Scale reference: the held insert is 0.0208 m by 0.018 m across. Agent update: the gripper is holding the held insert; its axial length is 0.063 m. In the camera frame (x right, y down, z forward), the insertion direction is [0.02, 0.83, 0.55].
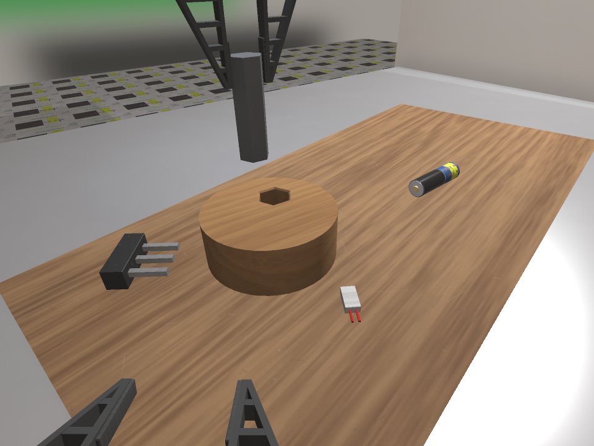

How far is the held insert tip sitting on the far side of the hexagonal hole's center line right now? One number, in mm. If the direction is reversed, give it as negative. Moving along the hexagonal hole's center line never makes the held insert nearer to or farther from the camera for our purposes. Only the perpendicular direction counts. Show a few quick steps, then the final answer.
Lower end at [254, 156], hexagonal hole at [274, 195]
Gap along the axis ≈ 14.0 mm
Pushed straight in, it lands at [256, 175]
Its miss has a component of 21.5 px to the far side
Scale that way ≈ 0.69 px/mm
Offset = 21.5 / 0.69 = 31.2 mm
So: 31.2
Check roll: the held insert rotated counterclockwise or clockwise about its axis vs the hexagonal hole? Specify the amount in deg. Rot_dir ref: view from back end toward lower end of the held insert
1° clockwise
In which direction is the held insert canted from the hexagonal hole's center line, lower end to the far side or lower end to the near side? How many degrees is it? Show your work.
If it were straight, the held insert would be seen about 67° from end-on
It's seen about 67° from end-on
Its back end leans 67 - 67 = 0°
So: 0°
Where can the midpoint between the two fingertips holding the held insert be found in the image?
[248, 84]
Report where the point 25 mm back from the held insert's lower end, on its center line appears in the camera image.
[251, 120]
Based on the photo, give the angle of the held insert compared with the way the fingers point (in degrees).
0
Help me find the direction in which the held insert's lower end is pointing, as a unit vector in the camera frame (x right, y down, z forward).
[0.02, 0.83, 0.55]
